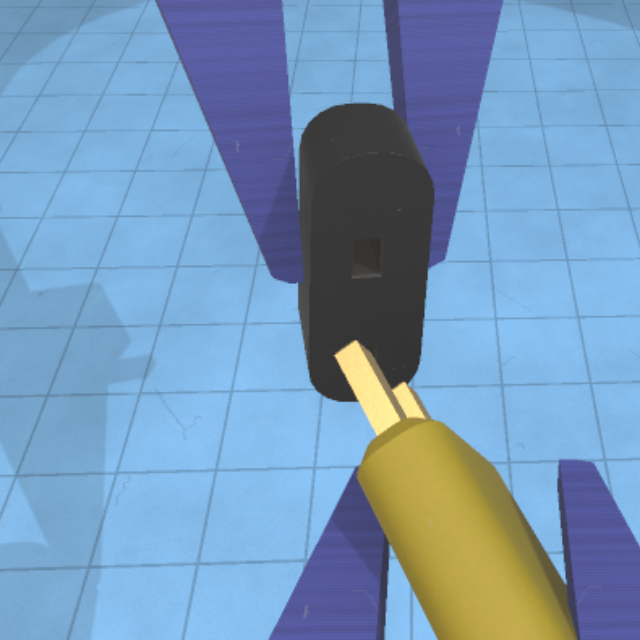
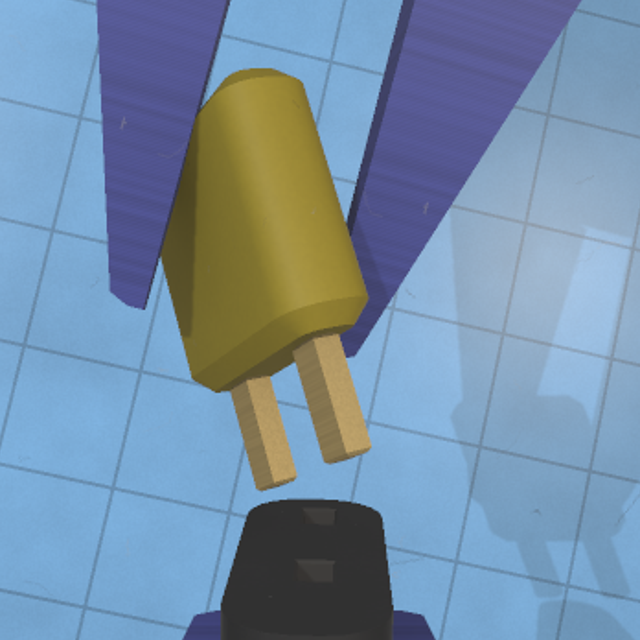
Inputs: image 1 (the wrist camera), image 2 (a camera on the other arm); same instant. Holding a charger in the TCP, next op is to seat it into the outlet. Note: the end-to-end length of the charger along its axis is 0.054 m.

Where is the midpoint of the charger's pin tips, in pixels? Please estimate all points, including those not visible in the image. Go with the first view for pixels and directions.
(377, 372)
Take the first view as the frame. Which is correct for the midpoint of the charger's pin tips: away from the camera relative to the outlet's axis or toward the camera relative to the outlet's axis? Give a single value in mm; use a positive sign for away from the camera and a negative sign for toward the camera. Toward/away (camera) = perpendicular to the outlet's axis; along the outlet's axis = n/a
+6.7
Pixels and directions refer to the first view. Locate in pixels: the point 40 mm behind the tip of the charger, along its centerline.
(502, 599)
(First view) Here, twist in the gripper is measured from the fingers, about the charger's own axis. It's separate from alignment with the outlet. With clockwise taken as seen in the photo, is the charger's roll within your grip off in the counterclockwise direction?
Yes
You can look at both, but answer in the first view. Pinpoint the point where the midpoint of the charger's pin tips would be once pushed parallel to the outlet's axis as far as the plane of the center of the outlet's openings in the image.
(369, 343)
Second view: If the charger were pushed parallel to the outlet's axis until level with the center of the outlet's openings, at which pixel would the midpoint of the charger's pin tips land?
(309, 525)
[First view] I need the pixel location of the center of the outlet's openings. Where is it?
(364, 313)
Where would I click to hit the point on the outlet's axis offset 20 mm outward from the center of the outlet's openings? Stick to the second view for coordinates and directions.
(320, 393)
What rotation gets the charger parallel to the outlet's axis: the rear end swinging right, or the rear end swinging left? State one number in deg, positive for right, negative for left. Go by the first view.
-13.0
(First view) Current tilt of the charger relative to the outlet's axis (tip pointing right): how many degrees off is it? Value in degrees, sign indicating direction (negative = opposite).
-13.0
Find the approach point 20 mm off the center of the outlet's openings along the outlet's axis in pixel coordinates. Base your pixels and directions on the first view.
(385, 394)
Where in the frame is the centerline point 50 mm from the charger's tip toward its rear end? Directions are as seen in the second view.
(220, 148)
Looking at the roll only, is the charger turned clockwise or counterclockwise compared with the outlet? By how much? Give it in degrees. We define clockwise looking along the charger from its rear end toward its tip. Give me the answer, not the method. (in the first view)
counterclockwise, 32.1°
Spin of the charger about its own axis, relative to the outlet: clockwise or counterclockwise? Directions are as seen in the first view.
counterclockwise
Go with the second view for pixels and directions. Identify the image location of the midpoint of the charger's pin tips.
(310, 473)
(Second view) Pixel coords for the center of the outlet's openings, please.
(317, 541)
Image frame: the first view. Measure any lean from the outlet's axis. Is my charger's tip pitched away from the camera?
No.
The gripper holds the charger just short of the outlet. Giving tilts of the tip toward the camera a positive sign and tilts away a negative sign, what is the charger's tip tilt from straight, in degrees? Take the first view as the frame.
+21.2°
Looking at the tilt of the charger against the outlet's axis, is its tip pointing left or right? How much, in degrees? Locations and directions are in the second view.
right, 17.2°
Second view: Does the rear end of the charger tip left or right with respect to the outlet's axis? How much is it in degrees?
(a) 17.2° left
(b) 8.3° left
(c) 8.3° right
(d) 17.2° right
a
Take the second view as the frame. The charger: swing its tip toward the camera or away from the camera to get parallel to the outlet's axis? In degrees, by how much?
away, 18.0°
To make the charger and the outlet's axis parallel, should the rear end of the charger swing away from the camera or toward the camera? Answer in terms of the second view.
toward
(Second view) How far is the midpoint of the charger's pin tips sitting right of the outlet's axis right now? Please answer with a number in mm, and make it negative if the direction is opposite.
-1.0
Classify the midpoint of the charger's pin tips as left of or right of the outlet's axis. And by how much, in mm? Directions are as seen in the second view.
left, 1.0 mm
